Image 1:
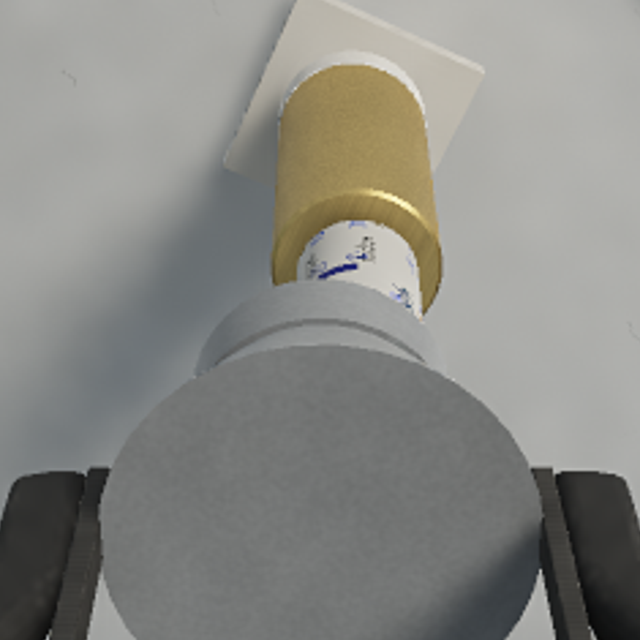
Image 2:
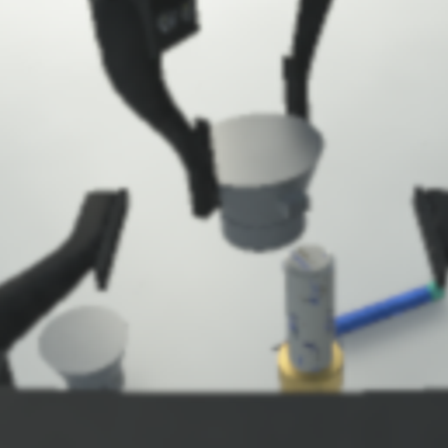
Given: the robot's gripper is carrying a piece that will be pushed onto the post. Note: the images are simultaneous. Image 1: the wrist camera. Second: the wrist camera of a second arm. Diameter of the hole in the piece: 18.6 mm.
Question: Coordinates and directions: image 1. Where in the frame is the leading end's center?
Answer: (321, 396)
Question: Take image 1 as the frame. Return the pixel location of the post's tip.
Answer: (363, 455)
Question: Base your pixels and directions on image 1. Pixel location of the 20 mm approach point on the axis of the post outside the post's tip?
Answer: (366, 548)
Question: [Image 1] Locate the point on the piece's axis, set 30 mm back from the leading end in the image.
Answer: (321, 535)
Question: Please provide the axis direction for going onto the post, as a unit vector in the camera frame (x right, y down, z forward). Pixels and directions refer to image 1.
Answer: [-0.03, -0.56, 0.83]
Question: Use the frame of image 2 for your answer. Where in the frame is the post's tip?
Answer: (309, 257)
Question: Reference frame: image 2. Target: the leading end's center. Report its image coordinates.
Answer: (264, 226)
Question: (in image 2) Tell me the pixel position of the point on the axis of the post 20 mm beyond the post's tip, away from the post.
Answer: (309, 211)
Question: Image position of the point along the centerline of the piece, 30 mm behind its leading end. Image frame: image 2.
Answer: (256, 151)
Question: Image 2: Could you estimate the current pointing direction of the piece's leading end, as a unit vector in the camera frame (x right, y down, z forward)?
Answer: [0.05, 0.81, 0.59]
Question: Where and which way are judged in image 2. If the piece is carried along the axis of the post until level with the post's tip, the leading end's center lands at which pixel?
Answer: (265, 250)
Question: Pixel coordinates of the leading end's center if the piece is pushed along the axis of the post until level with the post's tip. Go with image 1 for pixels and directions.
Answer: (321, 349)
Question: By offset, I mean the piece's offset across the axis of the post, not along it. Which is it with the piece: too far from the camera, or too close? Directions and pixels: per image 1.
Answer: Too close to the camera, 15 mm.
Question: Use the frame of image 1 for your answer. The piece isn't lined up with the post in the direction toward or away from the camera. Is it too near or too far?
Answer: Too near
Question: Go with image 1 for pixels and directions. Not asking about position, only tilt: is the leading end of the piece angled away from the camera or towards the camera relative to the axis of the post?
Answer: Away
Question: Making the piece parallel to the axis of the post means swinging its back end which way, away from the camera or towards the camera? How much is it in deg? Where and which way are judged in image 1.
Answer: Away, 3 deg
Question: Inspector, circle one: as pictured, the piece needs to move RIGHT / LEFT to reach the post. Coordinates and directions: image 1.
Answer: Right
